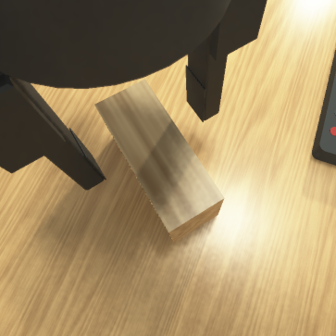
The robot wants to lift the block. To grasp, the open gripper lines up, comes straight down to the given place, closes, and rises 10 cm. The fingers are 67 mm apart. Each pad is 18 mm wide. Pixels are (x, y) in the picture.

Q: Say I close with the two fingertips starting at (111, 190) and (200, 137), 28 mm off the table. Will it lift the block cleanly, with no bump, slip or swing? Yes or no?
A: Yes
